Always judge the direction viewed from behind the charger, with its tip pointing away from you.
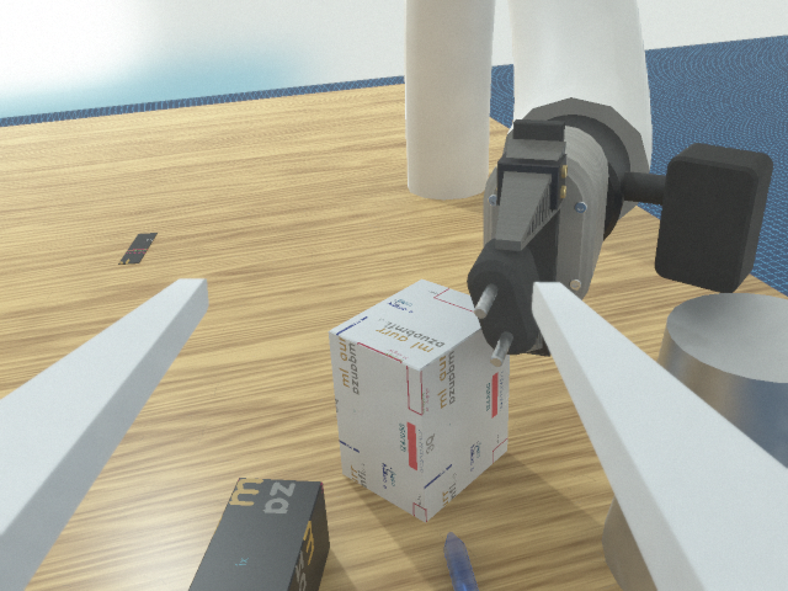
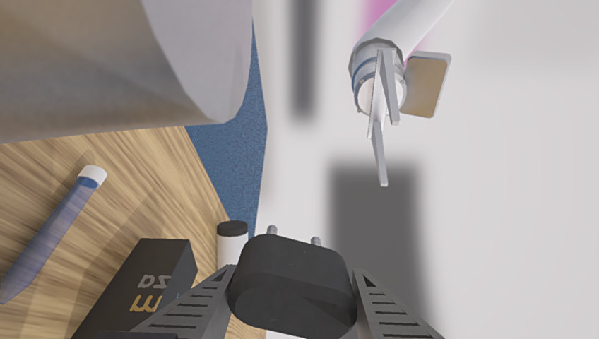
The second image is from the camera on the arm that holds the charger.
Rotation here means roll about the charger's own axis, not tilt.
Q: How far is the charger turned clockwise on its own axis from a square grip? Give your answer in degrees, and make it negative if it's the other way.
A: 16.7
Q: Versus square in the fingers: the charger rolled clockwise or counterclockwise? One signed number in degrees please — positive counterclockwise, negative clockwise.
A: -16.7
